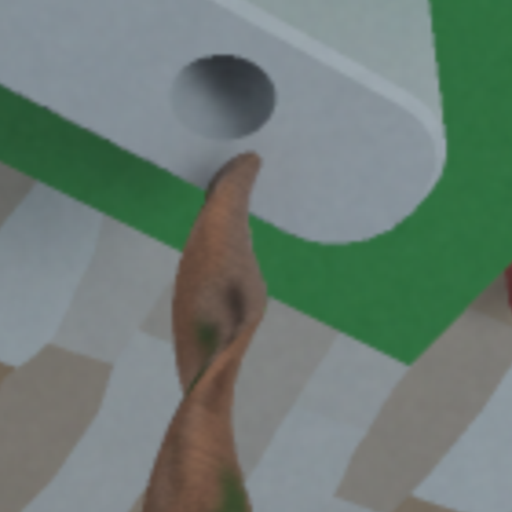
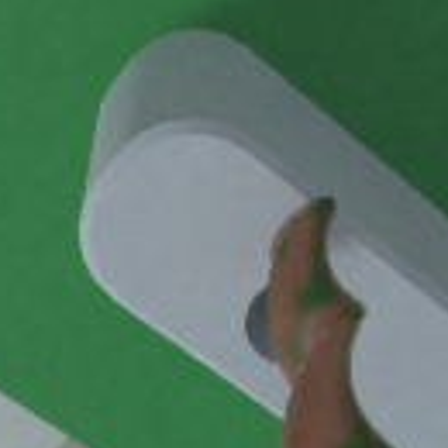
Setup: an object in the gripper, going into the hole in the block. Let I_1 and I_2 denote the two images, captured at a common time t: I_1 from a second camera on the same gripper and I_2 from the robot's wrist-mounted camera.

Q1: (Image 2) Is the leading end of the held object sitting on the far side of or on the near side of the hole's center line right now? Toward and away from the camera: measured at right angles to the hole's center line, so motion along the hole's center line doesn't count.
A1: Near side
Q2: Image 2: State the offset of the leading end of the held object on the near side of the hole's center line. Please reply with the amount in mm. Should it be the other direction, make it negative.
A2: 11
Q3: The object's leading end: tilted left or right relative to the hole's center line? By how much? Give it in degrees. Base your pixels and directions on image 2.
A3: 0°
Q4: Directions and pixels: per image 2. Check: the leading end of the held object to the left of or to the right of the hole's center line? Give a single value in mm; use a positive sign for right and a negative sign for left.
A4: 2
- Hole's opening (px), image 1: (223, 98)
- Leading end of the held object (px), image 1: (232, 180)
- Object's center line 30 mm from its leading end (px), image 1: (206, 437)
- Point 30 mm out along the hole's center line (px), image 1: (196, 345)
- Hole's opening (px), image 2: (296, 322)
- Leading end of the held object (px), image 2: (302, 230)
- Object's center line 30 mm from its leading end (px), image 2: (329, 392)
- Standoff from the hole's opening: 0 mm
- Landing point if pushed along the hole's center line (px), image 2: (302, 229)
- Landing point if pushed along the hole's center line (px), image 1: (232, 179)
